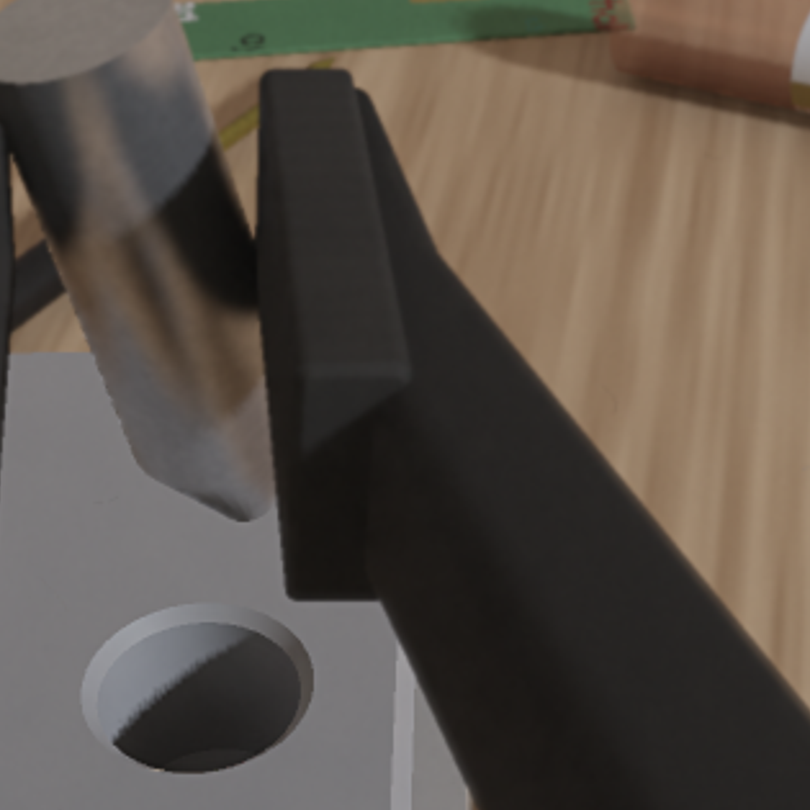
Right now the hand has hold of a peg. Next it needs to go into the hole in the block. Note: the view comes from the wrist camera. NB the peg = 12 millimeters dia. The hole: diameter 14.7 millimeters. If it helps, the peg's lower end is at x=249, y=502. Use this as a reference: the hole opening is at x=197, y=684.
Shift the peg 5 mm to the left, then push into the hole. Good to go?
Not yet. Swing the peg's rear end 10° to the right, pivoting on its lower end. Then make that move, and push it straight in.
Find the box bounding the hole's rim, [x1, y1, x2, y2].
[95, 613, 299, 762]
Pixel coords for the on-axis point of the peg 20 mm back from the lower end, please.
x=162, y=269
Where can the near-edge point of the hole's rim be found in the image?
x=205, y=761
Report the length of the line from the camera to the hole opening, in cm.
15.3 cm
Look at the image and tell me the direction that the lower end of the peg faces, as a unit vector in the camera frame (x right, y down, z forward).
[0.29, 0.78, 0.55]
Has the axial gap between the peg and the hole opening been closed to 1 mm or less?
No
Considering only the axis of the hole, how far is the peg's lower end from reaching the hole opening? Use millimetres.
17 mm
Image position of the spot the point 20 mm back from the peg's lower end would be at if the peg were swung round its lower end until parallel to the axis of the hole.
x=220, y=255
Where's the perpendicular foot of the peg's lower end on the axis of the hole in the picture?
x=171, y=506
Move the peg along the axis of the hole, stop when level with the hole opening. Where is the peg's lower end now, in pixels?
x=270, y=681
